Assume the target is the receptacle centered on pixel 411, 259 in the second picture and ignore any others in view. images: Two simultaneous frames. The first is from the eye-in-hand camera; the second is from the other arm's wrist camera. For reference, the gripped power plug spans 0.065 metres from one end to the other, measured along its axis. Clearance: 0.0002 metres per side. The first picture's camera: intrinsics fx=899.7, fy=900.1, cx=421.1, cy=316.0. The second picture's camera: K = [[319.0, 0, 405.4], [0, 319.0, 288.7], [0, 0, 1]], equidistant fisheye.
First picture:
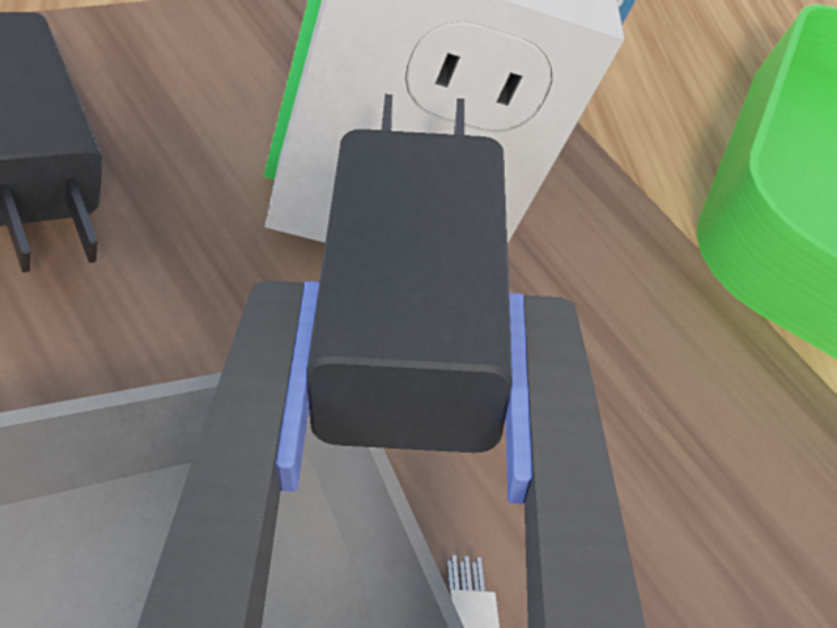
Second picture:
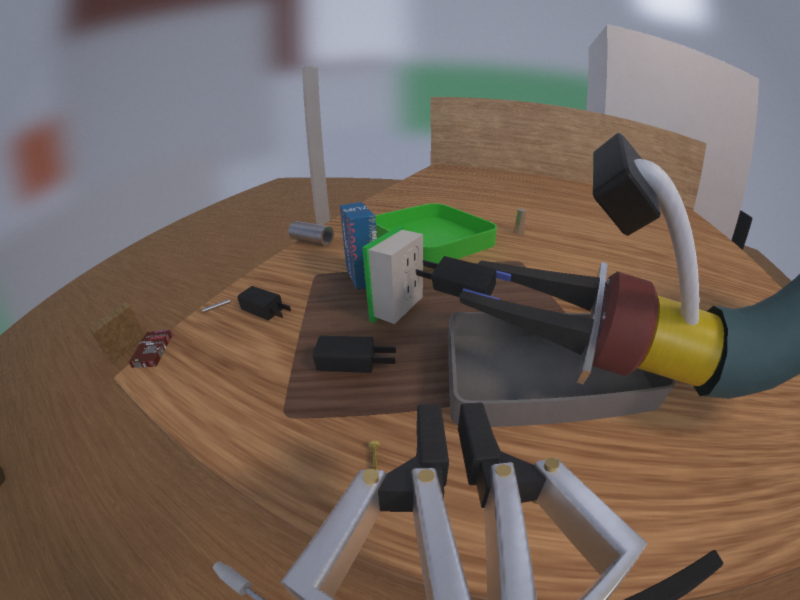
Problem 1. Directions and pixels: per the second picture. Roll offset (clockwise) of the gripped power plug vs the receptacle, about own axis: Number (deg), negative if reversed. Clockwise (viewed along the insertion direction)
-16
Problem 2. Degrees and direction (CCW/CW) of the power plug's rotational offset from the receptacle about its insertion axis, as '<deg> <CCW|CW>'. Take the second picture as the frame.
16 CCW
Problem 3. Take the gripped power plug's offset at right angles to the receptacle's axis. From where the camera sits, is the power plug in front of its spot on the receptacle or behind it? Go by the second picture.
in front
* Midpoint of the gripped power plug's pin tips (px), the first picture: (424, 109)
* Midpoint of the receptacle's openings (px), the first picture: (478, 79)
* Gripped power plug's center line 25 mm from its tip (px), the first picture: (418, 204)
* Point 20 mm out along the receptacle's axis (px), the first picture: (479, 146)
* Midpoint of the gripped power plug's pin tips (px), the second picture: (419, 267)
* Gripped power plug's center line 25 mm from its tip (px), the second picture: (445, 274)
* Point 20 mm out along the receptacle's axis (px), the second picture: (430, 264)
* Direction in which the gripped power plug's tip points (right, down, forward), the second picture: [-0.85, -0.26, 0.45]
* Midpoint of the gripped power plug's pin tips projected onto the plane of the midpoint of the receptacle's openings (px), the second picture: (405, 263)
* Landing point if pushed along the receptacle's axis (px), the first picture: (426, 62)
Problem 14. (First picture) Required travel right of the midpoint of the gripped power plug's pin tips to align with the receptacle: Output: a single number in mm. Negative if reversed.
10.0
